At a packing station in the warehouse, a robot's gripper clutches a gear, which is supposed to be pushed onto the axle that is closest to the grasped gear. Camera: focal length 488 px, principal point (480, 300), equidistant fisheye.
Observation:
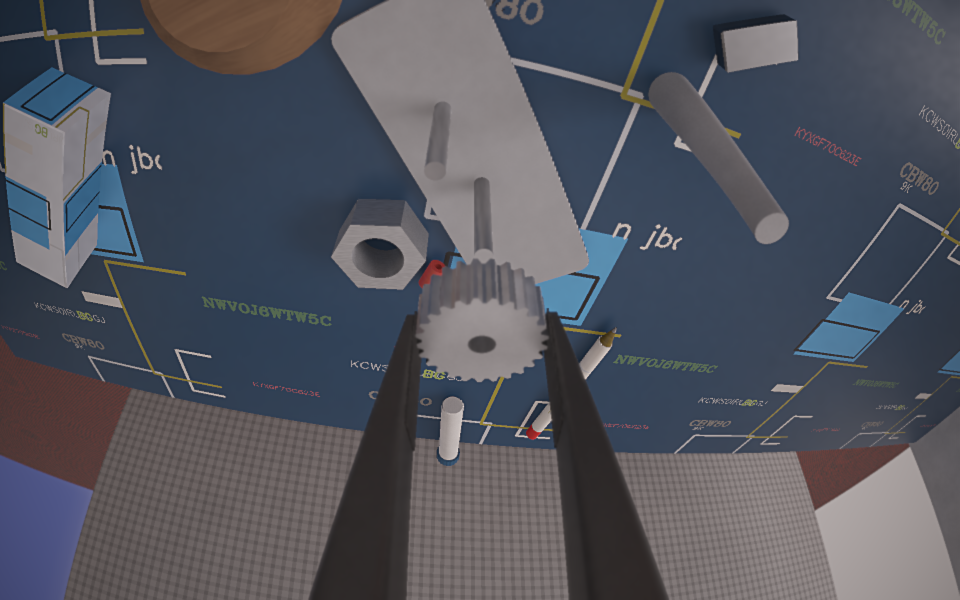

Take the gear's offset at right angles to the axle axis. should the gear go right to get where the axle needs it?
yes

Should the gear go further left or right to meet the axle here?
right

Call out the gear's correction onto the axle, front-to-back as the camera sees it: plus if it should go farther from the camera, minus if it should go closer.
+9.9 mm

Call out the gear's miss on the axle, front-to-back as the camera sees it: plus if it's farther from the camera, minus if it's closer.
-9.9 mm
